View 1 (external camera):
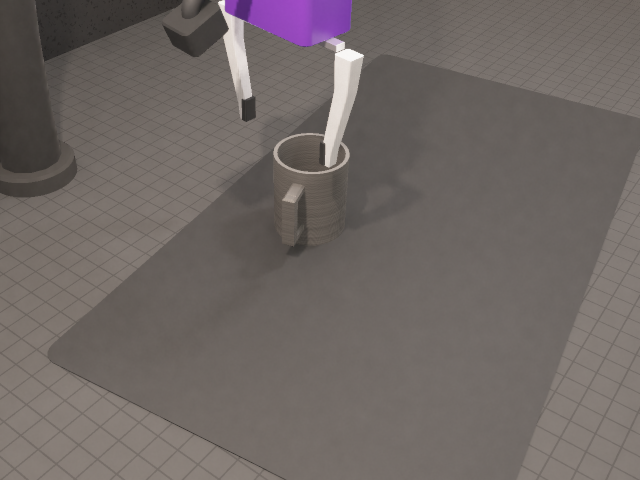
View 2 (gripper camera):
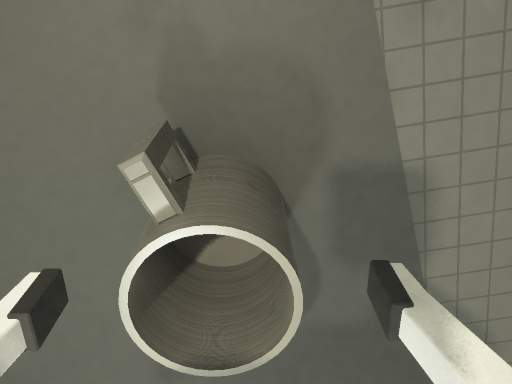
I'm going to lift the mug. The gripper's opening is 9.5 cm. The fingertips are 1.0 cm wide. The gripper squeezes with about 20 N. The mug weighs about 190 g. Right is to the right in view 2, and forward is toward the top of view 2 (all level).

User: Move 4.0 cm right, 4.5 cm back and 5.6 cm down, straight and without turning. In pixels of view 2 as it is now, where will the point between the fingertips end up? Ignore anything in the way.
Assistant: [312, 291]

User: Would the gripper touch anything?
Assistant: Yes

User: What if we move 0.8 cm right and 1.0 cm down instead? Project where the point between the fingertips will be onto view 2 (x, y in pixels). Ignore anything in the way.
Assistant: [242, 262]

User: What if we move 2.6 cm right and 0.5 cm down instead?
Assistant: [298, 271]

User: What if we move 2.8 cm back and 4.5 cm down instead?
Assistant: [225, 276]

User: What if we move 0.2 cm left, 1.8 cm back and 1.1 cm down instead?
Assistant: [216, 305]

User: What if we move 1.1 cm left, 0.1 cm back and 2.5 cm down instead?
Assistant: [192, 243]

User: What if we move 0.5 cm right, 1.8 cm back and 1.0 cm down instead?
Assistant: [235, 307]

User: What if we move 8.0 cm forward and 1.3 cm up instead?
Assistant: [201, 1]

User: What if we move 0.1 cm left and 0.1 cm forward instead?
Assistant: [213, 277]
